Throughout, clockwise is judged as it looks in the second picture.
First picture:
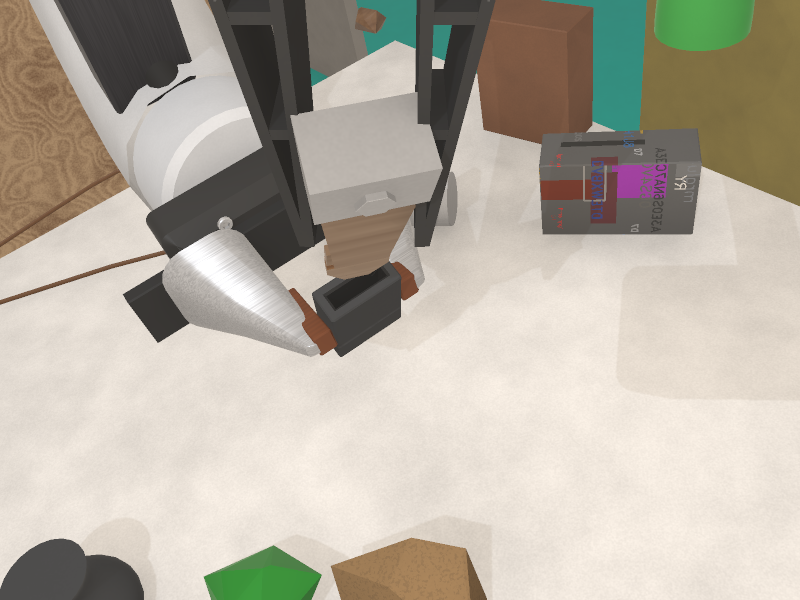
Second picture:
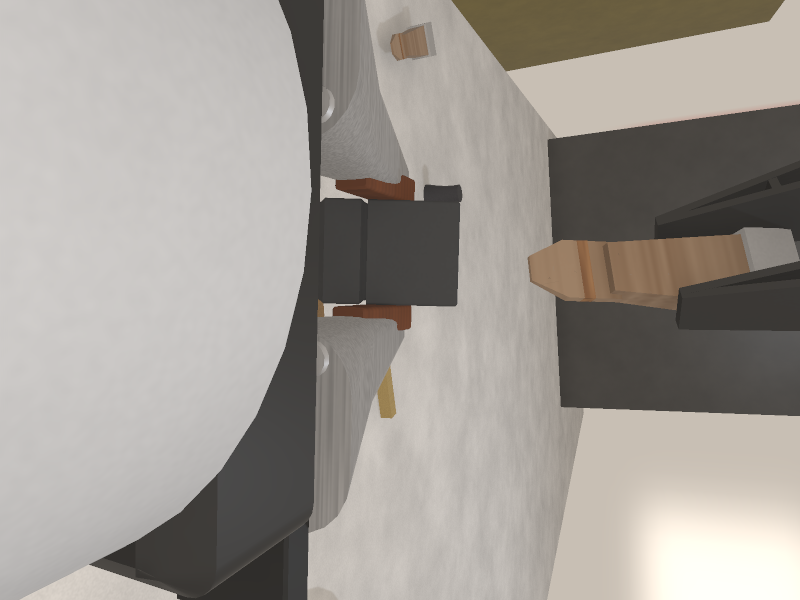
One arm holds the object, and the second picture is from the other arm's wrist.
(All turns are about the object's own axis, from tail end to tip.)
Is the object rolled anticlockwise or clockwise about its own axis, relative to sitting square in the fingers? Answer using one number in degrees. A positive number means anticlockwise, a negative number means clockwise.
-14.5
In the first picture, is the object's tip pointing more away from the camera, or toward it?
away
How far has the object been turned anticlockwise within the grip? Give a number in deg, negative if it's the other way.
-14.5
